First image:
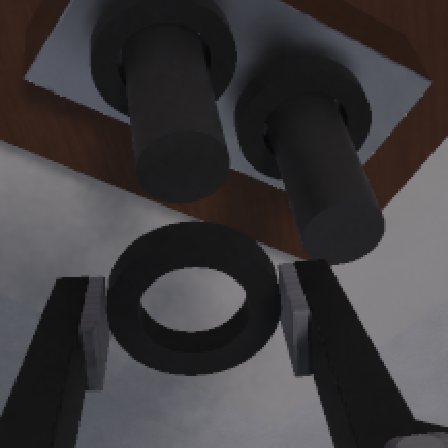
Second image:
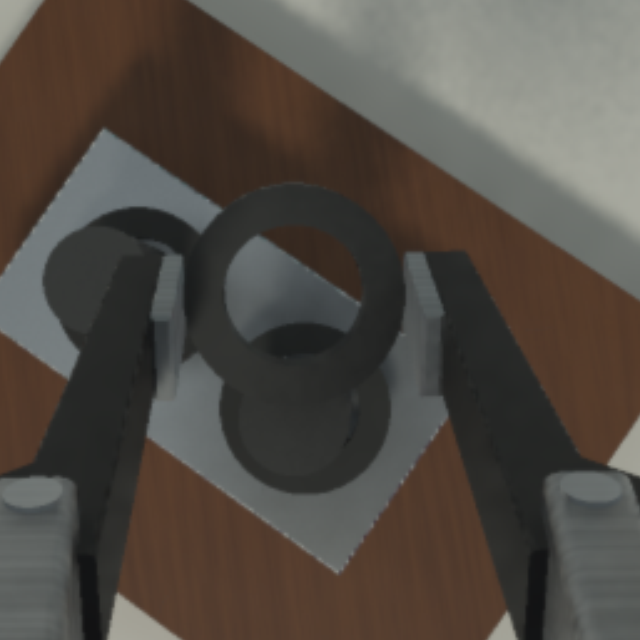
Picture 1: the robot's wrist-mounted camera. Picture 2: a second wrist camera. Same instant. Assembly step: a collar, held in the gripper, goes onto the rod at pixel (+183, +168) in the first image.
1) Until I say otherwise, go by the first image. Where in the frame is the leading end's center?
(192, 290)
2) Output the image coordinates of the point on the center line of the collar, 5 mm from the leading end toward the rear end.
(194, 309)
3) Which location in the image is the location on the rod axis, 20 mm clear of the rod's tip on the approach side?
(199, 255)
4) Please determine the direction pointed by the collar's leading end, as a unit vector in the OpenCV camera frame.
[-0.01, -0.41, 0.91]
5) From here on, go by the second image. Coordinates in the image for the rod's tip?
(293, 419)
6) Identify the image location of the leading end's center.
(293, 290)
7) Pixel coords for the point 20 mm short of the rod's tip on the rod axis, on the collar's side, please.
(284, 429)
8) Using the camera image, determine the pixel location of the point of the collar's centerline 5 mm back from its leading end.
(293, 295)
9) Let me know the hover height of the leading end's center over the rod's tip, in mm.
10.7 mm
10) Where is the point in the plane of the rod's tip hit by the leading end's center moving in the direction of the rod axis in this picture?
(297, 294)
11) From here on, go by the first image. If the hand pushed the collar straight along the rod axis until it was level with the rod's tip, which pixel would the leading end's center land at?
(185, 245)
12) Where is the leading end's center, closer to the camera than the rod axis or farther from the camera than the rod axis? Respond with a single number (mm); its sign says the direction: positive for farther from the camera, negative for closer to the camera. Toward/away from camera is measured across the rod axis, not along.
16.7
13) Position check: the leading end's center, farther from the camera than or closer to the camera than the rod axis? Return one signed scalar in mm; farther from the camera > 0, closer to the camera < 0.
16.7
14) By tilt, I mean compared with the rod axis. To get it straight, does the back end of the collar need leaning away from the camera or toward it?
Away from the camera
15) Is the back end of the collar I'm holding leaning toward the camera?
Yes.
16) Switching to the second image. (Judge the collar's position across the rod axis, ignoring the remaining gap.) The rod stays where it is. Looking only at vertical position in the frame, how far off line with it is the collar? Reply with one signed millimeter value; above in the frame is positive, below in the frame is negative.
+16.8 mm
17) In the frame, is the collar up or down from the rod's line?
It's up from the line in the frame.
